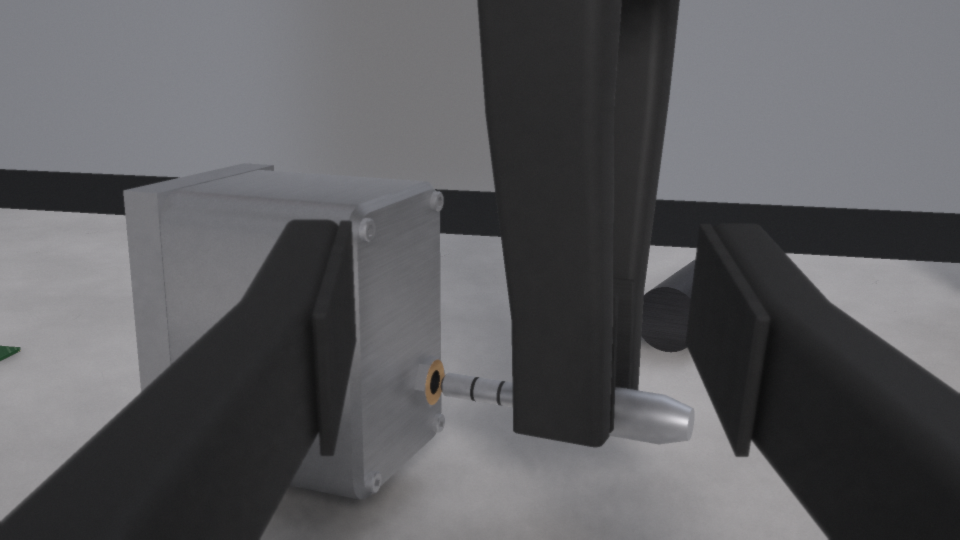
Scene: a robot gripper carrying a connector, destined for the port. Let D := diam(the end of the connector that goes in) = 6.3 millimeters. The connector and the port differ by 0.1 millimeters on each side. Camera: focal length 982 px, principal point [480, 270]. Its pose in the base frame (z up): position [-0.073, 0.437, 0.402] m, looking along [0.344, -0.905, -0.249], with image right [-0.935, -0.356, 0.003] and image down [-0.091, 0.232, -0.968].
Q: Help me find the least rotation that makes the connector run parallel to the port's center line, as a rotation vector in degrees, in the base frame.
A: [0, 0, 3]
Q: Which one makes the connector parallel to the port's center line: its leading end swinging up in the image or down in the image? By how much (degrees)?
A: Down, 1°
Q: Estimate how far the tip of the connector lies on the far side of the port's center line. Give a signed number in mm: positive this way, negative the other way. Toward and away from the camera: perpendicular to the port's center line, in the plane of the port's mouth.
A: 0
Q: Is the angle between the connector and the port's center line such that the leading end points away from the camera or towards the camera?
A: Away
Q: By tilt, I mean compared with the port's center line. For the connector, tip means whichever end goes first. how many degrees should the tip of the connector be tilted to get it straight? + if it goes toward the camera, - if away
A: +3°
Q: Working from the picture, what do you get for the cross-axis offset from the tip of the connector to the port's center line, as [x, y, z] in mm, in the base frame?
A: [0.0, 0.0, 0.1]
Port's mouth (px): [434, 382]
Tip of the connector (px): [444, 383]
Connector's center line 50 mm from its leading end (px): [626, 413]
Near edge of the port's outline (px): [430, 381]
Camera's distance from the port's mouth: 26.5 cm
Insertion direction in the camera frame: [-0.93, -0.09, 0.36]
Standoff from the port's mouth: 3 mm
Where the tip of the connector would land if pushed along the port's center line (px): [434, 382]
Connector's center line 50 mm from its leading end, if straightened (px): [628, 411]
